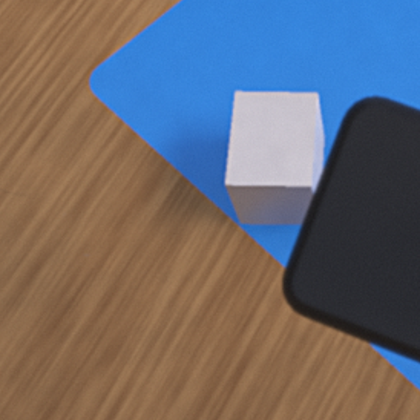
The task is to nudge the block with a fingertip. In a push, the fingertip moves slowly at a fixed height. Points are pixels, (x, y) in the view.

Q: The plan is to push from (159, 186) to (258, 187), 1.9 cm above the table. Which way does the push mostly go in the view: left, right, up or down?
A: right

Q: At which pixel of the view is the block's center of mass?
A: (278, 159)

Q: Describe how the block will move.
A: It slides, and turns counterclockwise by about 30° (seen from above).
